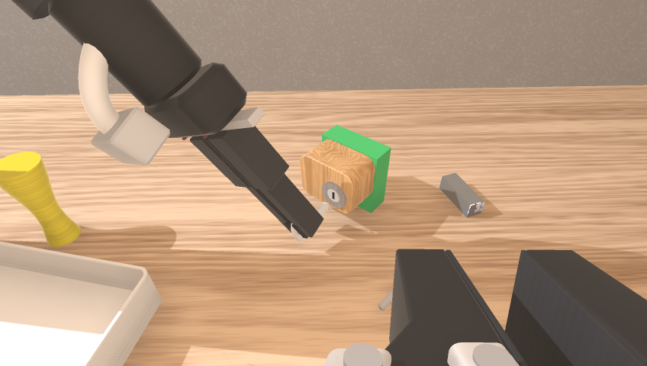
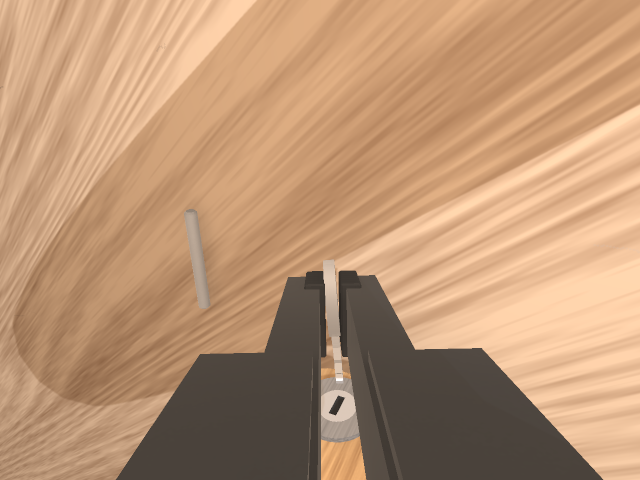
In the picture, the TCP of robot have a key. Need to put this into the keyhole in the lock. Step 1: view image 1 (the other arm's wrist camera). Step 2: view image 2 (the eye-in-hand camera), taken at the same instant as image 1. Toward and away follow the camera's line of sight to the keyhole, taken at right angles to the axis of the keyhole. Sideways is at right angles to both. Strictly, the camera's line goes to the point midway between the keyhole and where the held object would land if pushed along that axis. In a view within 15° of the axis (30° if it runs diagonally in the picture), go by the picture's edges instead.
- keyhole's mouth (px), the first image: [333, 195]
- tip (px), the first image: [327, 203]
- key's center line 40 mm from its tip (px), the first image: [300, 229]
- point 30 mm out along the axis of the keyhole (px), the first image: [312, 213]
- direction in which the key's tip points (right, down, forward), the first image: [0.60, -0.53, 0.61]
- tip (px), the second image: [339, 380]
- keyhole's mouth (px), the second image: [337, 405]
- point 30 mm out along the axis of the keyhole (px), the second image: [334, 342]
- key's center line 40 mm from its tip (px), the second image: [331, 289]
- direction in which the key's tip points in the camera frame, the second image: [0.09, 0.89, 0.44]
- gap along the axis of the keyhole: 9 mm
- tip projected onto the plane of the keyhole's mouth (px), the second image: [340, 398]
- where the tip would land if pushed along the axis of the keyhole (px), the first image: [333, 198]
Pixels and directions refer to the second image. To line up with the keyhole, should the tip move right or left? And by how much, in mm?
left, 1 mm
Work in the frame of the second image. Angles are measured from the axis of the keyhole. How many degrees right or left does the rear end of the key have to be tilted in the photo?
3° right.
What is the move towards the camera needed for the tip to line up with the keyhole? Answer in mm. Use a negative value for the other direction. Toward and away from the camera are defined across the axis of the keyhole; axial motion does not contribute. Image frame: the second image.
3
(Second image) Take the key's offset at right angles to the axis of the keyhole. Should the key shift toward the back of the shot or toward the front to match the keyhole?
Toward the front
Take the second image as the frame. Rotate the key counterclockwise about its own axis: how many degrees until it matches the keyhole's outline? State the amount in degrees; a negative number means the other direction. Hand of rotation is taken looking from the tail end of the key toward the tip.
-26
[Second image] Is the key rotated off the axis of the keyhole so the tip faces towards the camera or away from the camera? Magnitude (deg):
towards, 1°
